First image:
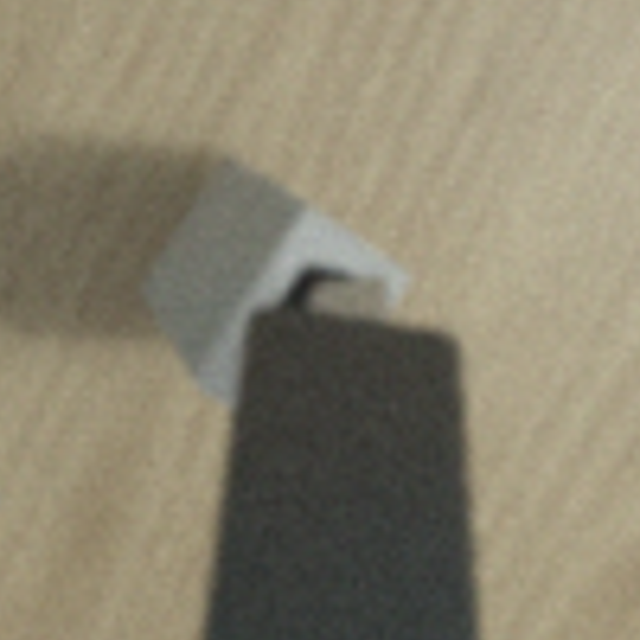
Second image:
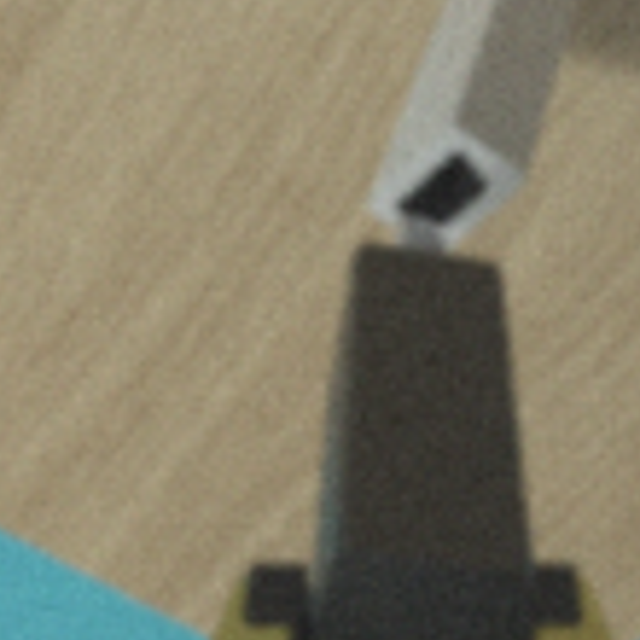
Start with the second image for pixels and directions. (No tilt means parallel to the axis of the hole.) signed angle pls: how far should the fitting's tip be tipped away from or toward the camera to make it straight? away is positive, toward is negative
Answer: -19.6°
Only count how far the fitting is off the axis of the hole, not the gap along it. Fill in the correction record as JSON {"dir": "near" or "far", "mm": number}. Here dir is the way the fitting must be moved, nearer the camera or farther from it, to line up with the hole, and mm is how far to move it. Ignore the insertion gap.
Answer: {"dir": "near", "mm": 2.0}
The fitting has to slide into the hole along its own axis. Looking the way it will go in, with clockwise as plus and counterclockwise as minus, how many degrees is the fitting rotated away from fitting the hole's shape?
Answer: -27.2°
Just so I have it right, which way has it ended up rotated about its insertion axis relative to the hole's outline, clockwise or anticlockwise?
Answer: Anticlockwise
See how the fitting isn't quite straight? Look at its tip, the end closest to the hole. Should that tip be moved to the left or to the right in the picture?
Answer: Right
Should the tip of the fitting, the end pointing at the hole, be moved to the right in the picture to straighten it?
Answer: Yes
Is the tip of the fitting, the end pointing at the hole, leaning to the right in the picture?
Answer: No
